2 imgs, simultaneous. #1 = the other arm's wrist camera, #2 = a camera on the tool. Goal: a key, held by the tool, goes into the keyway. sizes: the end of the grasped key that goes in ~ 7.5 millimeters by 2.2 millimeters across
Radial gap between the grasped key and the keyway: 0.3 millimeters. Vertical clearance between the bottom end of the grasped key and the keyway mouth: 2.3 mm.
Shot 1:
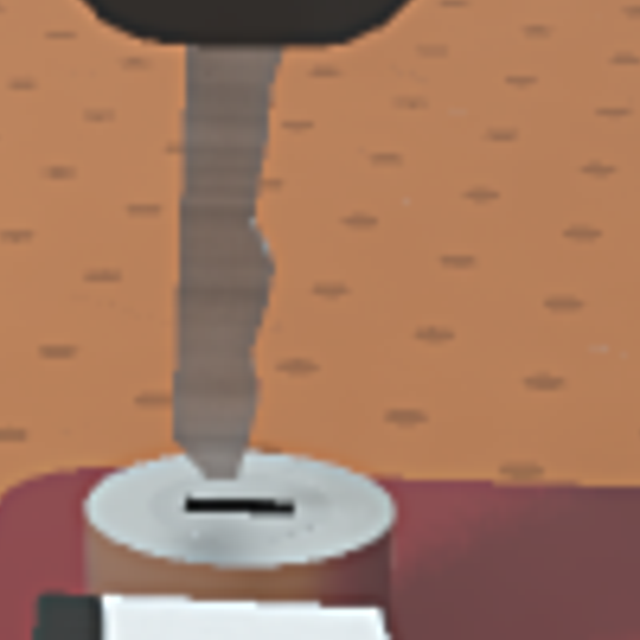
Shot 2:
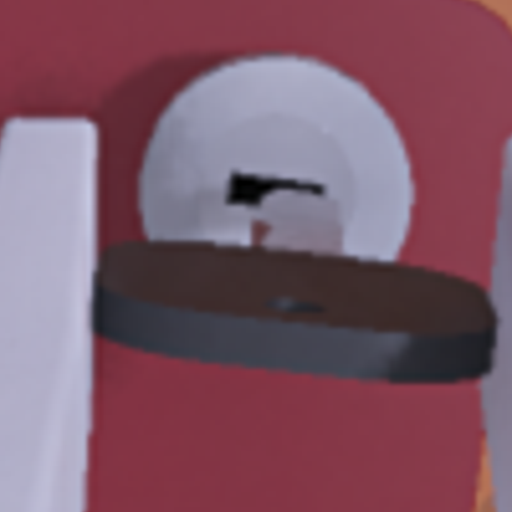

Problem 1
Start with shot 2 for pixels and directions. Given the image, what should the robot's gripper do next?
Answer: Swing the key's rear end 3° toward the top of the picture, pivoting on its tip. Shift the key 1.3 mm to the left and 0.6 mm toward the top of the picture. Then guide it straight in.
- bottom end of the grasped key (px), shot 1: [222, 474]
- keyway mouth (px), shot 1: [239, 506]
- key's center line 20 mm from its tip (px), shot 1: [233, 209]
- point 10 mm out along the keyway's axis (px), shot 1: [243, 378]
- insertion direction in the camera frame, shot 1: [0.02, 0.90, 0.44]
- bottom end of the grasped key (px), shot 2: [291, 203]
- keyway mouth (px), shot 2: [275, 193]
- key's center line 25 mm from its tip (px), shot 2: [291, 255]
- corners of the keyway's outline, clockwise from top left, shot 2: [230, 171], [325, 184], [321, 216], [225, 203]
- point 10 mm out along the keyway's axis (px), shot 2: [277, 205]
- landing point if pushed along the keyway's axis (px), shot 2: [291, 200]
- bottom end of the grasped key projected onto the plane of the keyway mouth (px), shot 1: [221, 504]
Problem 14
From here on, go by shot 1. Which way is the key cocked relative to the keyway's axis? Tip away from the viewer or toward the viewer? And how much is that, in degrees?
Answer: toward, 3°
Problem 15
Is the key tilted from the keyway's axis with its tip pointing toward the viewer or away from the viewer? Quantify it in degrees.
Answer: toward, 3°
